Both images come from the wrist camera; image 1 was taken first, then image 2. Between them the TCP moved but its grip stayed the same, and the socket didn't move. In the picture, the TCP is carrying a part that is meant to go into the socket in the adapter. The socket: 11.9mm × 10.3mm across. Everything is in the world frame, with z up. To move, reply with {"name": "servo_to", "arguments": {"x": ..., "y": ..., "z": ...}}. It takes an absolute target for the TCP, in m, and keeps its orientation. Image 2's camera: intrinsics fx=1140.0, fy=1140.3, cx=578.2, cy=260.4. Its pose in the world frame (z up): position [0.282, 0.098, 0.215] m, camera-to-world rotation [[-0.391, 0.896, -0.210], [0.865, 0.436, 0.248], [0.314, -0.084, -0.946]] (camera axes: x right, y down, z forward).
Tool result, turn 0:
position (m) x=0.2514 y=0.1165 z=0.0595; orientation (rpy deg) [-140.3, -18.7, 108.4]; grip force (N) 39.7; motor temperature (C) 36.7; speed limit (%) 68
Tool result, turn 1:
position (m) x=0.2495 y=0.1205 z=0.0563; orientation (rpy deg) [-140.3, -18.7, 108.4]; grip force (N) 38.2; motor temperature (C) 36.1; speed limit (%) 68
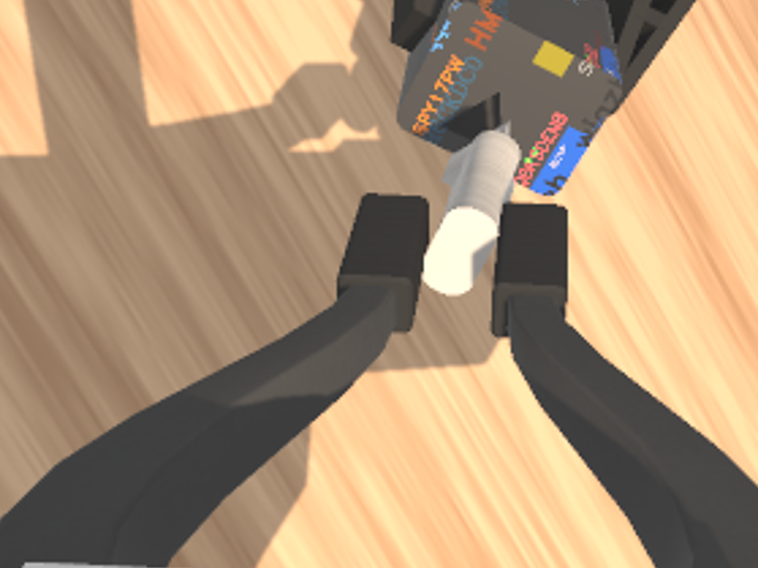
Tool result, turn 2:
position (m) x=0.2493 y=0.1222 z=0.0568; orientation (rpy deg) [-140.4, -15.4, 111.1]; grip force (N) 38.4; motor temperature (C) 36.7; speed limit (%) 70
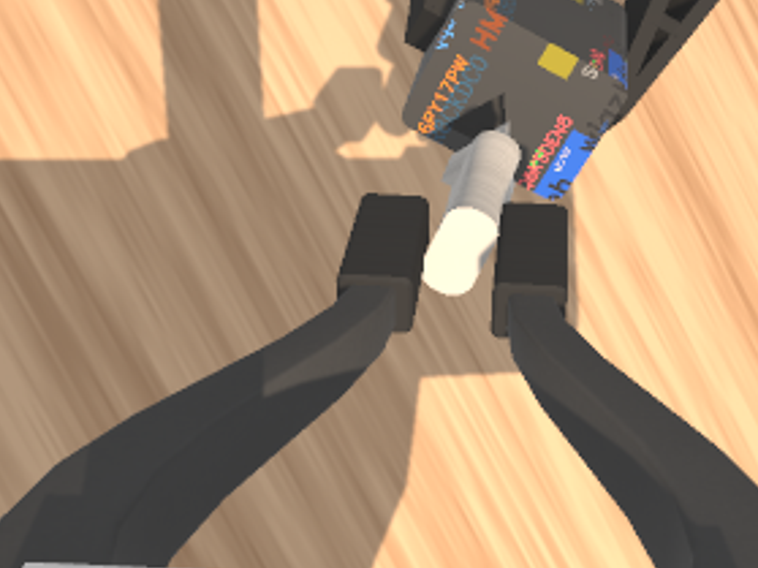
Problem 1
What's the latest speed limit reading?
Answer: 70%
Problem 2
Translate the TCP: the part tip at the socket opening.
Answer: {"name": "servo_to", "arguments": {"x": 0.2432, "y": 0.1204, "z": 0.0484}}
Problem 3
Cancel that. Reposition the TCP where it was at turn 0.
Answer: {"name": "servo_to", "arguments": {"x": 0.2514, "y": 0.1165, "z": 0.0595}}
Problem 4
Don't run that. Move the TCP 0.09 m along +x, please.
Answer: {"name": "servo_to", "arguments": {"x": 0.3393, "y": 0.1222, "z": 0.0568}}
